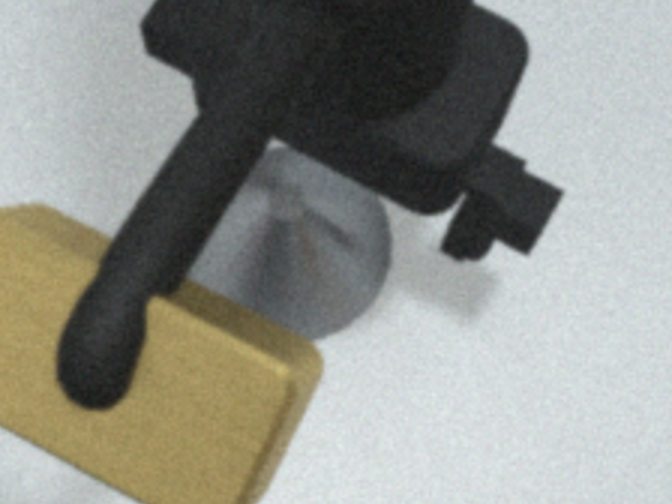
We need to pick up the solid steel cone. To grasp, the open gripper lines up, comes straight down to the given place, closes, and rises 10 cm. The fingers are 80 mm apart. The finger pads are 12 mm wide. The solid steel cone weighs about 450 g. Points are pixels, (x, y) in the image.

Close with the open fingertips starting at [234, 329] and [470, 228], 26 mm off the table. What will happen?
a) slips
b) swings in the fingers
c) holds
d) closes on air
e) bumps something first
d
